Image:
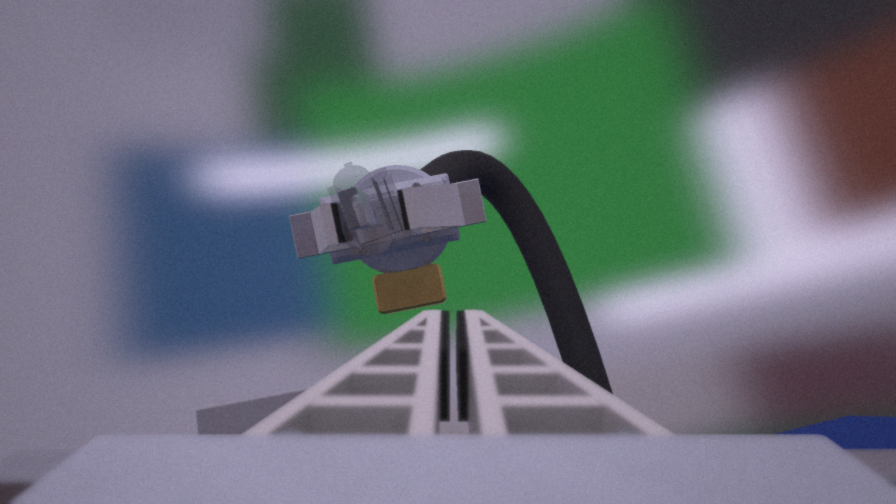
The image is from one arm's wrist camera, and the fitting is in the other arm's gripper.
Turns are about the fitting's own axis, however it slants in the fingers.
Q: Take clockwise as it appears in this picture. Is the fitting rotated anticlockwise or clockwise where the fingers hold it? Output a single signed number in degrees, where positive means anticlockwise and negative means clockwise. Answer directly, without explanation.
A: +8
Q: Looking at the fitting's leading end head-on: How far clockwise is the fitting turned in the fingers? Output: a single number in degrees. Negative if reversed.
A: -8
